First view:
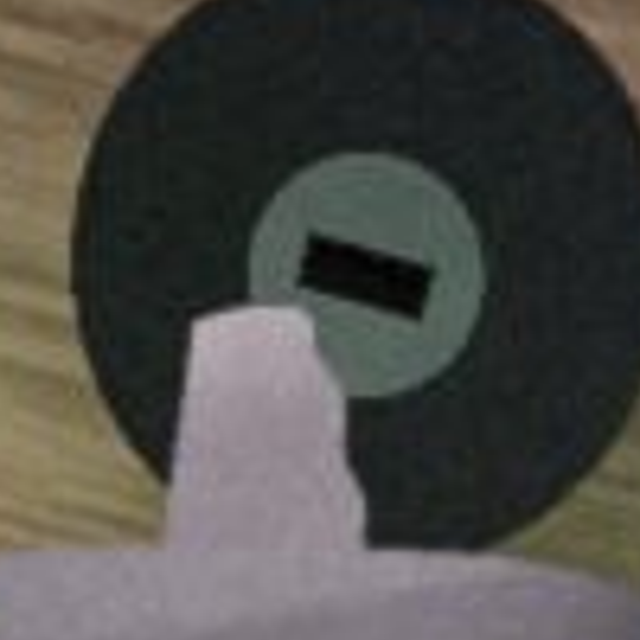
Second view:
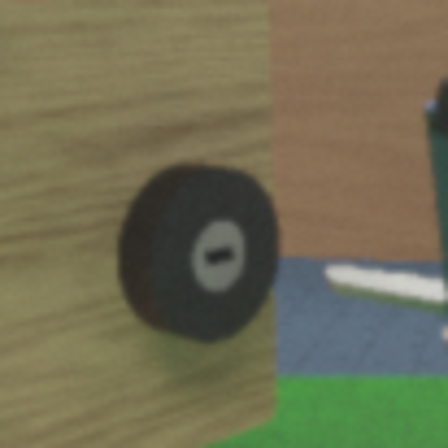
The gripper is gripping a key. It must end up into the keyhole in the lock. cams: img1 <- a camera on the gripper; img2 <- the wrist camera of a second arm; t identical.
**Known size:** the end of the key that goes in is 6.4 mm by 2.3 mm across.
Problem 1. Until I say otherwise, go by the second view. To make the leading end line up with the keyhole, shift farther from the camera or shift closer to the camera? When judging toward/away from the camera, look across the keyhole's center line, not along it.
Farther
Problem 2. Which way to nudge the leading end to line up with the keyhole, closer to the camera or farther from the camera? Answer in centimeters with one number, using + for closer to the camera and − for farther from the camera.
-0.13
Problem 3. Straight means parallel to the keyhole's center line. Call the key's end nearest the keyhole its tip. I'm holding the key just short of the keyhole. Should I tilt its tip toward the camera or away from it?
Away from the camera.
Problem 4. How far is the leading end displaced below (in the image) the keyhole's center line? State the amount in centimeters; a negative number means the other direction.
-0.02
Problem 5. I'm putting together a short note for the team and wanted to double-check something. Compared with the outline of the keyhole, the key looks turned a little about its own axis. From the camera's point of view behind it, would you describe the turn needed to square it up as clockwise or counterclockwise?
Clockwise
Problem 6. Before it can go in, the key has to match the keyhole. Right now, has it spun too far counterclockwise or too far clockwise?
counterclockwise
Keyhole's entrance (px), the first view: [365, 277]
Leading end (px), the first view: [274, 334]
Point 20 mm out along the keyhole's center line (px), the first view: [317, 333]
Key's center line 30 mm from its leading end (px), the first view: [270, 566]
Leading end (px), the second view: [329, 275]
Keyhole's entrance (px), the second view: [219, 255]
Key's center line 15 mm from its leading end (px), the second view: [412, 290]
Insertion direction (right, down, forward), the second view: [-0.65, -0.07, 0.76]
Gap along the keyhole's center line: 2.66 cm
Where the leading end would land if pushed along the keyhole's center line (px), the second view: [214, 253]
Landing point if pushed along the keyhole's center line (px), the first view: [346, 259]
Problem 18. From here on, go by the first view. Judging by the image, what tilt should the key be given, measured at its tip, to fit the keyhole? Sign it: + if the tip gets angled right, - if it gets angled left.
8°
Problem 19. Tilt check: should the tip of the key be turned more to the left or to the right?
right
